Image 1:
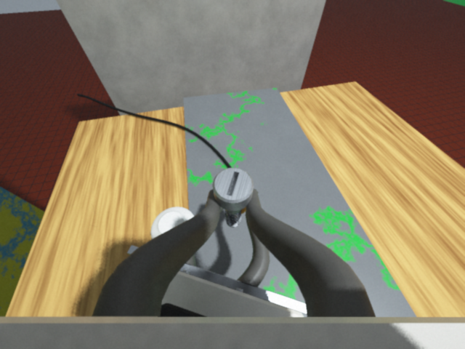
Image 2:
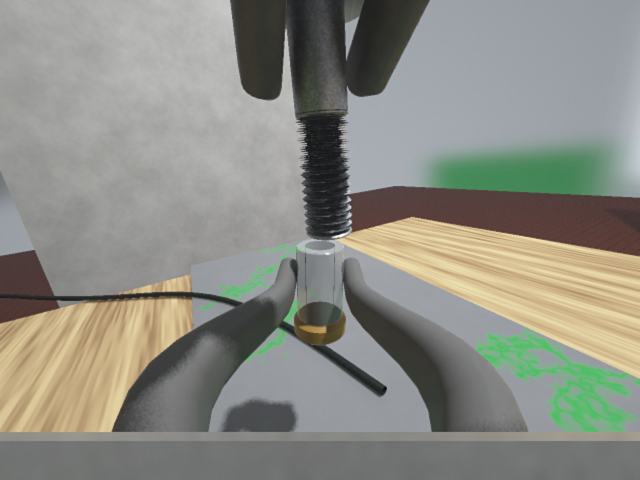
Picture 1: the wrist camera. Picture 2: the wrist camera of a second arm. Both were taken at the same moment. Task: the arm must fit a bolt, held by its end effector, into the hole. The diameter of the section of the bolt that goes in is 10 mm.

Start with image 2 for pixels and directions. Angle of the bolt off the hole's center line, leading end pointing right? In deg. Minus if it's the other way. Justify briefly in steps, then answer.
Leading end at (329, 232)
30 mm back along its center line: (318, 69)
If it were straight, that would be at (330, 71)
The difference has a component of 12.3 px left
At about 5.66 px/mm, that's 12.3 / 5.66 = 2.2 mm
Its back end leans asin(2.2 / 30) = 4° that way, so its leading end points right
Answer: 4
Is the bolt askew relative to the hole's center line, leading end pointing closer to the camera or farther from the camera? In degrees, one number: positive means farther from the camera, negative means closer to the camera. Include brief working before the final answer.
Leading end at (329, 232)
30 mm back along its center line: (318, 69)
If it were straight, that would be at (330, 71)
The difference has a component of 2.8 px closer to the camera
At about 1.77 px/mm, that's 2.8 / 1.77 = 1.6 mm
Its back end leans asin(1.6 / 30) = 3° that way, so its leading end points farther from the camera
Answer: 3
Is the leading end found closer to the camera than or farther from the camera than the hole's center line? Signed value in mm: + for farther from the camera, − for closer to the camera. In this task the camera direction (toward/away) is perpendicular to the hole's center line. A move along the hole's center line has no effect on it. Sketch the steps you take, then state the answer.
Image 2: leading end at (329, 232), hole at (320, 245)
Image 1: leading end at (233, 220), hole at (241, 186)
Let g be the gap along the axis, d the offset away from image 2's camera, and s the offset to the right in image 2
s ≈ 2.4 mm
In image 2 it looks 2.7 mm out along the axis: 0.95 g + 0.32 d = 2.7
In image 1 it looks -23.3 mm out along the axis: 0.54 g + 0.84 d - 0.06 s = -23.3
Solving: g = 15.5 mm, d = -37.5 mm
Answer: -37.5
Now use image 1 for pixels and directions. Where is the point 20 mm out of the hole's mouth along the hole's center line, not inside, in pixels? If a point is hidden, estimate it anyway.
(244, 172)
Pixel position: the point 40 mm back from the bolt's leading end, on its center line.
(233, 192)
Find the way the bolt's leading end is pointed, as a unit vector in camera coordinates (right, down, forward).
[0.00, 0.55, 0.83]
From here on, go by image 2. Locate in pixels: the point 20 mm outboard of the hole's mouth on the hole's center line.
(320, 189)
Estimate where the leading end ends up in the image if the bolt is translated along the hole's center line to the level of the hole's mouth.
(328, 296)
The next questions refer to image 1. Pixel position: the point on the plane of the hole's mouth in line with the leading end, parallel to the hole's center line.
(231, 228)
